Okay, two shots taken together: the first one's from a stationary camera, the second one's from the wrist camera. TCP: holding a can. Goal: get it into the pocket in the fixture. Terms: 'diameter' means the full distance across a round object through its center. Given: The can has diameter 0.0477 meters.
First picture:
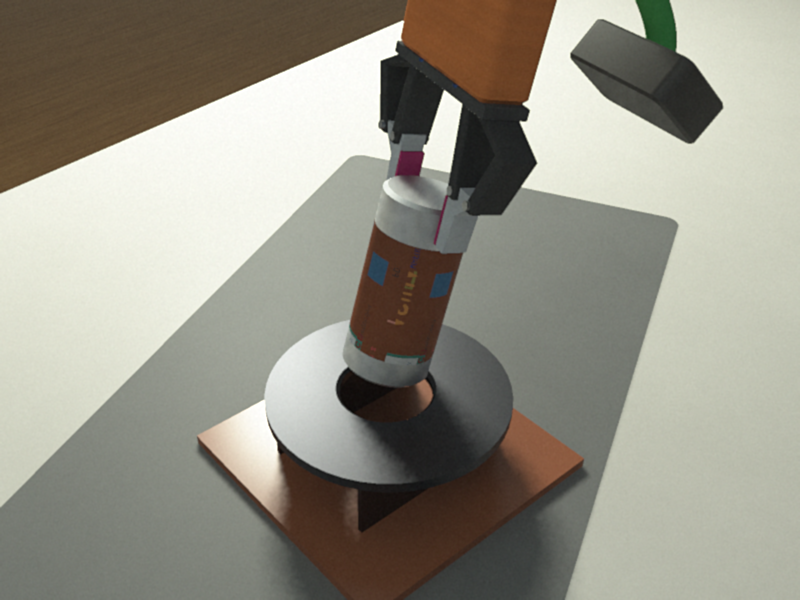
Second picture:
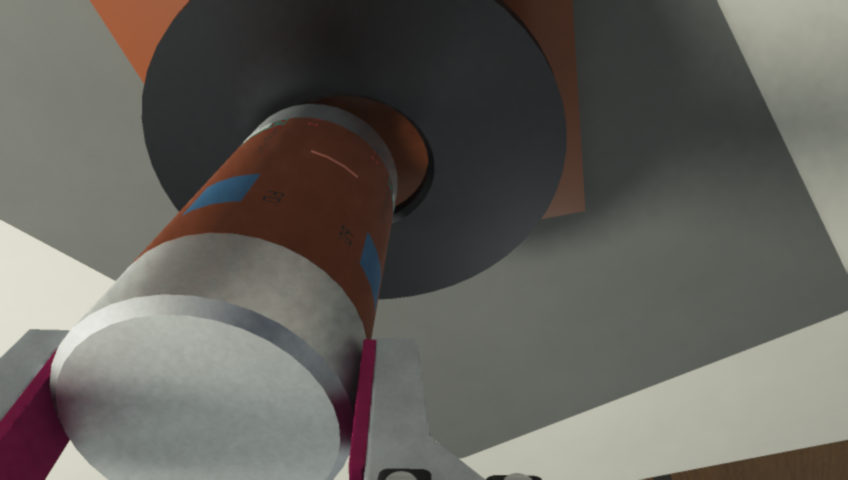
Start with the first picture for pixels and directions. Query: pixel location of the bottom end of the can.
[384, 364]
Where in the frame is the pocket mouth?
[386, 387]
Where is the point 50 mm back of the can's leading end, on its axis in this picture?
[406, 283]
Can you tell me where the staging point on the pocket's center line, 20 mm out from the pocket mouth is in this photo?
[386, 358]
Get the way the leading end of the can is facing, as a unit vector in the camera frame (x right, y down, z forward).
[-0.23, 0.87, 0.44]
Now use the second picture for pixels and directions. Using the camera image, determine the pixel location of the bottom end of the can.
[321, 178]
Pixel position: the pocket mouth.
[350, 168]
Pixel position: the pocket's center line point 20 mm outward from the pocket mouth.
[345, 209]
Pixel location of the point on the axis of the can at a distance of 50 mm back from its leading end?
[281, 260]
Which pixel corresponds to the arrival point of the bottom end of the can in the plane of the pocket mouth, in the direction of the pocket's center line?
[324, 161]
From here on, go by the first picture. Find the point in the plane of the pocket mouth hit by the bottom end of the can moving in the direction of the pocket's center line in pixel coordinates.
[384, 376]
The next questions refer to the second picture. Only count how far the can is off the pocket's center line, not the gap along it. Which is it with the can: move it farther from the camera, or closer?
Move it farther from the camera, 1.2 mm.
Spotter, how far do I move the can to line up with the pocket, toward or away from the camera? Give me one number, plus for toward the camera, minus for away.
-1.2 mm
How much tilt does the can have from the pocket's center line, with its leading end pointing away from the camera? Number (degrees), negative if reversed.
15
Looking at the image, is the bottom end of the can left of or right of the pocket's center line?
Left
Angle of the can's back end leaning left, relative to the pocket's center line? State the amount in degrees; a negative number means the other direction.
6
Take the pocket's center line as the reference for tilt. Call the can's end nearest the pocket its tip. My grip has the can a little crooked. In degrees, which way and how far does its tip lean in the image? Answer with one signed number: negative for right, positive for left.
-6°
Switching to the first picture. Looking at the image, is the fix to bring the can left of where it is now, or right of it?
The fix is to bring it right.
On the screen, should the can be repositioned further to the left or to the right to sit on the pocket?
It should be repositioned further to the right.
